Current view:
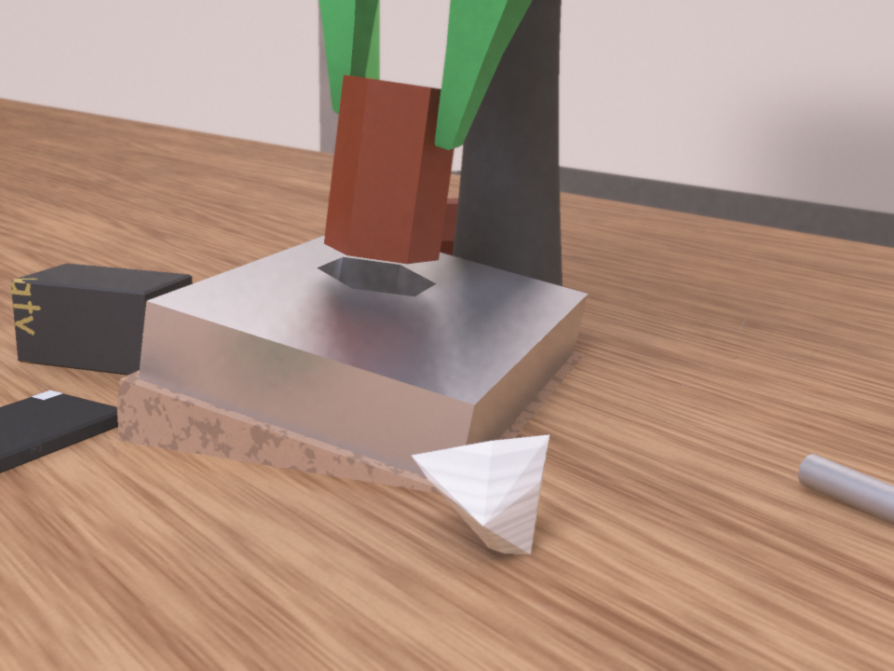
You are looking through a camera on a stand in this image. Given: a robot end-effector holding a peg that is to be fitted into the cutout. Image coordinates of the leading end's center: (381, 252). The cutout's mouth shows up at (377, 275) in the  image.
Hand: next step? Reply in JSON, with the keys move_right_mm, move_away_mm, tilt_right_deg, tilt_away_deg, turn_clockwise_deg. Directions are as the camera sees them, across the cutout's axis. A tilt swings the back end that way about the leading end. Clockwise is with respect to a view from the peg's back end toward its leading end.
{"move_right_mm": 0.1, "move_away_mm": 0.2, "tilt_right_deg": 3, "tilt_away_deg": -6, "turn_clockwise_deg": -12}
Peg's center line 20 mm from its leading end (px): (392, 167)
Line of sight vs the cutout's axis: 74°
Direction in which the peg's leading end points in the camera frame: [-0.14, 0.96, 0.22]
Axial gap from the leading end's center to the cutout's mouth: 6.0 mm
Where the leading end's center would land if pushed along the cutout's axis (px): (377, 276)
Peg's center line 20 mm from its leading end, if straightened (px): (395, 169)
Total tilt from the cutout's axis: 6°
